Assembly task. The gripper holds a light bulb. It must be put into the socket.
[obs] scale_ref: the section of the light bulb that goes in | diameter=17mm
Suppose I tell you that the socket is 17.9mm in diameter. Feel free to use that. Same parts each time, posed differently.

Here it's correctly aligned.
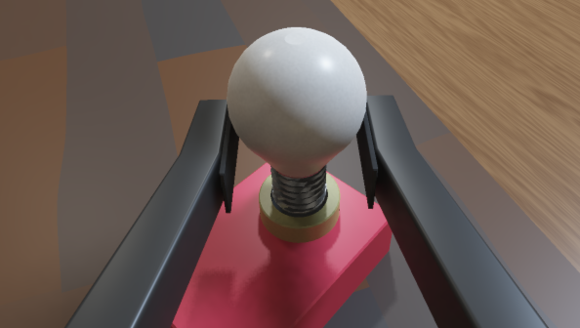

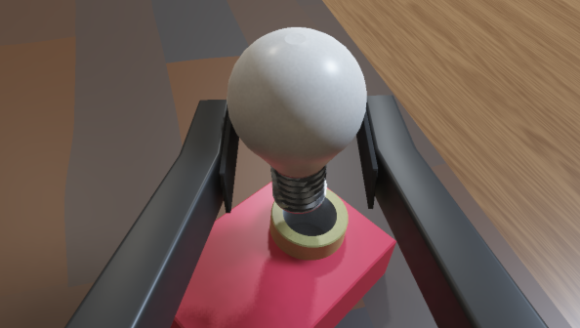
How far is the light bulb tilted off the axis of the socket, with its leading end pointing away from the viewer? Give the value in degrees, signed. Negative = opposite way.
1

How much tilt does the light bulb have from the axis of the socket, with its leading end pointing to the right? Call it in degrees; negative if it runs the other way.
6
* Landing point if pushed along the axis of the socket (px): (296, 215)
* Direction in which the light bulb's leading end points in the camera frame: [0.01, 0.79, 0.62]

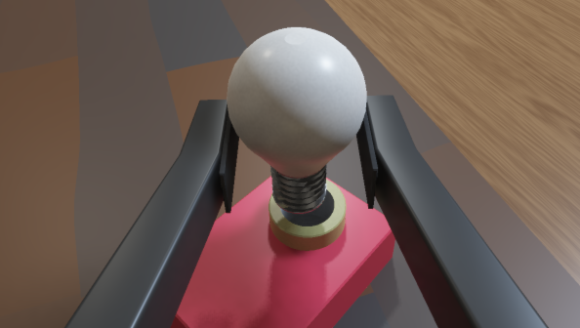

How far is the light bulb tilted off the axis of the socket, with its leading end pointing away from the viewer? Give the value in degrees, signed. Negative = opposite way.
0

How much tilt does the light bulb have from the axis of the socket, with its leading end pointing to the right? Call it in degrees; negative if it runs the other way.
0
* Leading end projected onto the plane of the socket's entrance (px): (299, 211)
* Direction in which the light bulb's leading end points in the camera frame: [0.01, 0.79, 0.62]

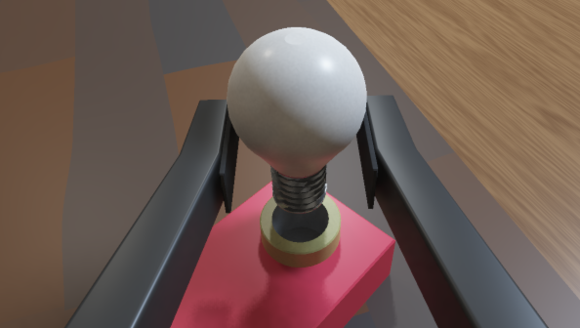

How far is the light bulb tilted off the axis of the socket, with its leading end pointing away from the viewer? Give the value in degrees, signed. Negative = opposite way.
0

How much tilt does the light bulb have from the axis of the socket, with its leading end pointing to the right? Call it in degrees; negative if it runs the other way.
0
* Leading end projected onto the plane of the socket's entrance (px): (299, 207)
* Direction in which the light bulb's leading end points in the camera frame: [0.01, 0.79, 0.62]

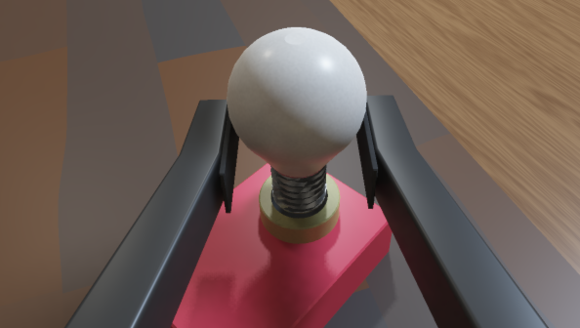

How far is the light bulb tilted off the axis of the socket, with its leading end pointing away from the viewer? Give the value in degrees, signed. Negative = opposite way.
0

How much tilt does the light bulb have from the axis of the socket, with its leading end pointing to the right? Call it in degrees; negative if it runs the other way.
0
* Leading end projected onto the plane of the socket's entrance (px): (299, 195)
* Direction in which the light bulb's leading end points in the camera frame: [0.01, 0.79, 0.62]

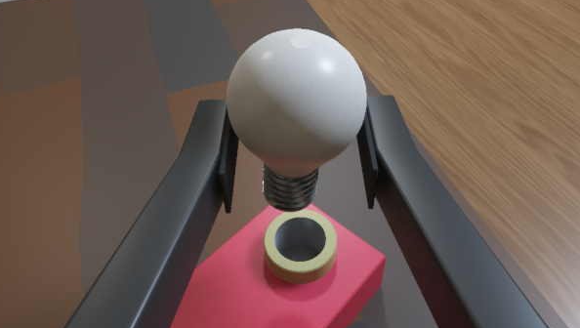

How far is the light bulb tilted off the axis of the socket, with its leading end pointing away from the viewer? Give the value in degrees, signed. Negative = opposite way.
1

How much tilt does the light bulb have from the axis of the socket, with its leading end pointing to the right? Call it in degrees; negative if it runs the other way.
-5
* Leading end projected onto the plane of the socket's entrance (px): (291, 239)
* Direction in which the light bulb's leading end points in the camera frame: [-0.07, 0.76, 0.64]

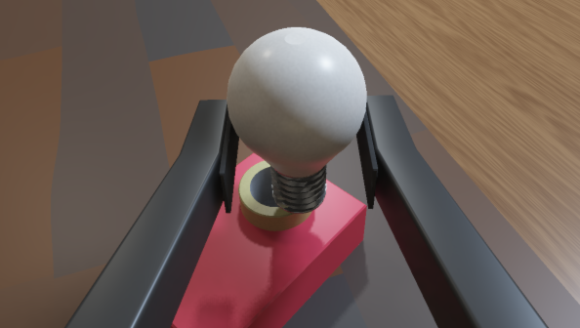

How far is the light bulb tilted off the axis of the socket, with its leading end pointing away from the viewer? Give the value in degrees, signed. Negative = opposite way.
0

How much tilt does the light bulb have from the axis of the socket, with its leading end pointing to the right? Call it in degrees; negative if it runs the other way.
0
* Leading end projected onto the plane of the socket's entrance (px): (299, 205)
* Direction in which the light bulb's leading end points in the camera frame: [0.01, 0.79, 0.62]
